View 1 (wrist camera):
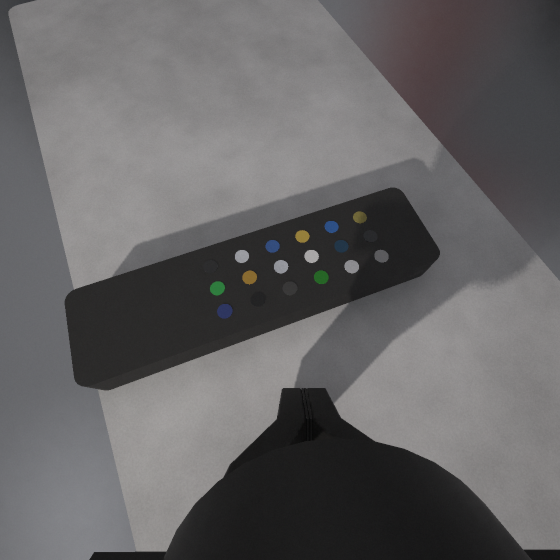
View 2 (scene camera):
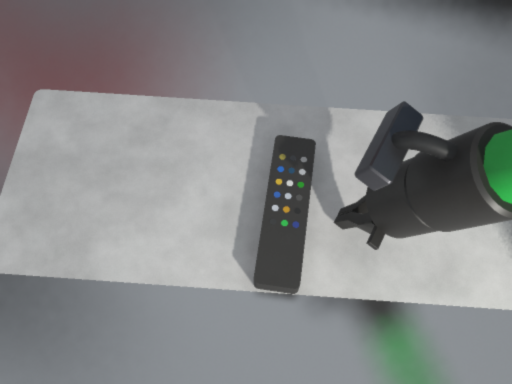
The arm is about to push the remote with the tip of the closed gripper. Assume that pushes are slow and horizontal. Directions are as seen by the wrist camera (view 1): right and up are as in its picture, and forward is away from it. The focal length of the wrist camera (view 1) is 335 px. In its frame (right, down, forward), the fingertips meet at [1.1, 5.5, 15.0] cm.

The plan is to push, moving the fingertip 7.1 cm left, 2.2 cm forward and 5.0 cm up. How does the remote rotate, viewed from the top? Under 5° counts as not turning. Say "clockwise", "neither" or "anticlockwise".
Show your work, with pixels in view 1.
The push goes from [303, 403] to [162, 289].
In view 1, it goes mostly left.
The center of mass is at [258, 282].
The push's line passes below the center of mass.
Pushing left, below the center of mass, turns it clockwise.
Answer: clockwise
